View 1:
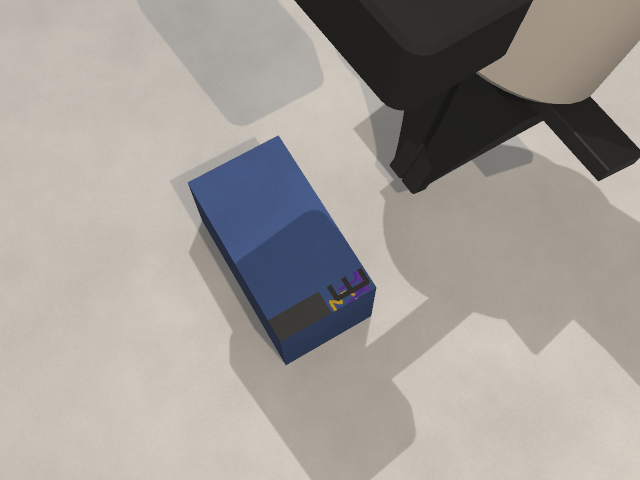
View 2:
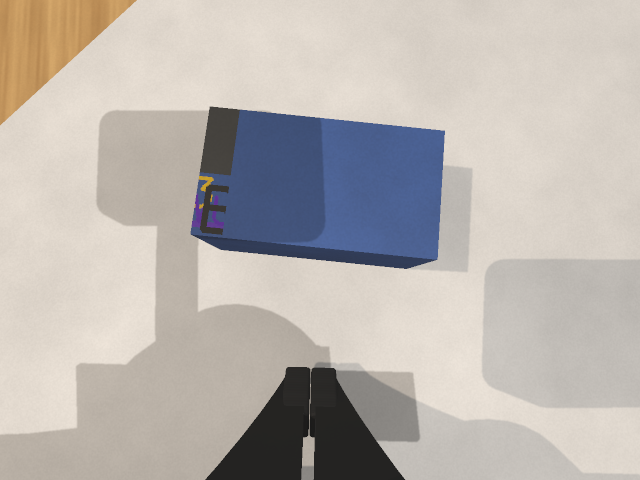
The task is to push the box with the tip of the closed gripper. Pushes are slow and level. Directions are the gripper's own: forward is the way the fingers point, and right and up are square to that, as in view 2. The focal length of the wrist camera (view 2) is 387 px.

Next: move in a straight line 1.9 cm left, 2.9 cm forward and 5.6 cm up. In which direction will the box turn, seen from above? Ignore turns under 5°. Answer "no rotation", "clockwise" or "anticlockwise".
clockwise

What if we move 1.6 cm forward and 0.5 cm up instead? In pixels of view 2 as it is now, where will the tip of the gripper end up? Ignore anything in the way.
(312, 336)

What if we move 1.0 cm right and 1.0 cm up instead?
(341, 353)
